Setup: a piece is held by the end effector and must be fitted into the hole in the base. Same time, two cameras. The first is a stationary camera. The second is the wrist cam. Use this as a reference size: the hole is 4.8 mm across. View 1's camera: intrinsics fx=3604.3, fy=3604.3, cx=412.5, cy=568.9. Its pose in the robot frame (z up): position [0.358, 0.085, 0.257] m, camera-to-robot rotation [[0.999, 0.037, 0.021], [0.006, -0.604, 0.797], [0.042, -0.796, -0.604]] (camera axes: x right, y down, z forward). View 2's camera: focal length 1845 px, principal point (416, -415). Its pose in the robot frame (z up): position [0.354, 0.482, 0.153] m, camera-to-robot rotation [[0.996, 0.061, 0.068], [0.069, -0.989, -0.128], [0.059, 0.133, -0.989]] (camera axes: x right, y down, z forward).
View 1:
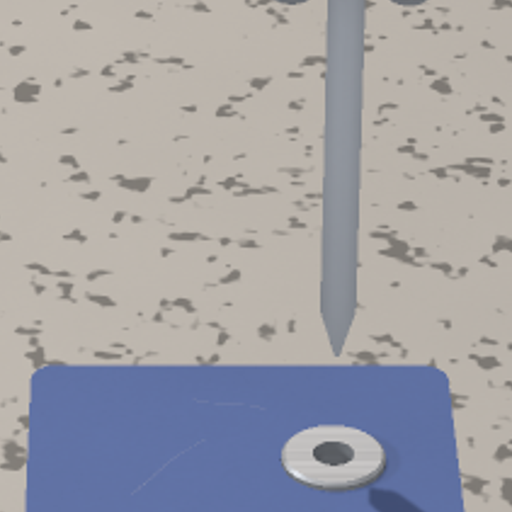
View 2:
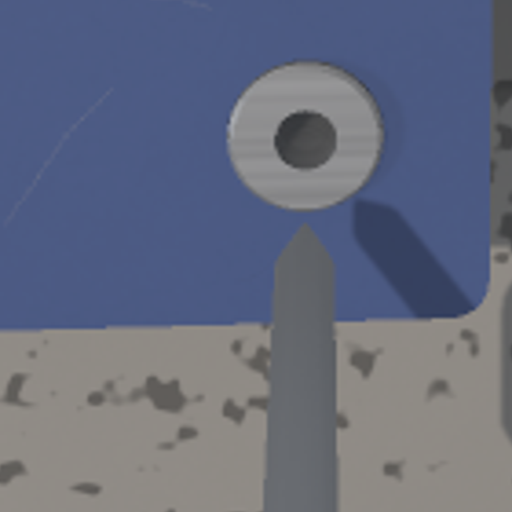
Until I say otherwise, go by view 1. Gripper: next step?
It's lined up and straight, so slide it straight in.
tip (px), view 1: (336, 355)
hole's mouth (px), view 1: (333, 453)
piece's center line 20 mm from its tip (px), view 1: (341, 202)
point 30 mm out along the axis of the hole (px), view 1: (341, 229)
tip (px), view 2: (305, 227)
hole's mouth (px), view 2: (305, 140)
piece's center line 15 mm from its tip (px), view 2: (303, 344)
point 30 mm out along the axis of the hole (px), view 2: (305, 353)
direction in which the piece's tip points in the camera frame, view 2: [-0.05, -0.13, 0.99]
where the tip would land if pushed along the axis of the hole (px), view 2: (305, 143)
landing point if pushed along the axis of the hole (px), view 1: (333, 454)
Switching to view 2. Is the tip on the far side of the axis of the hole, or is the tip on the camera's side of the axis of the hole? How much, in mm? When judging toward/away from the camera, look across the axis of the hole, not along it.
0.2 mm to the far side
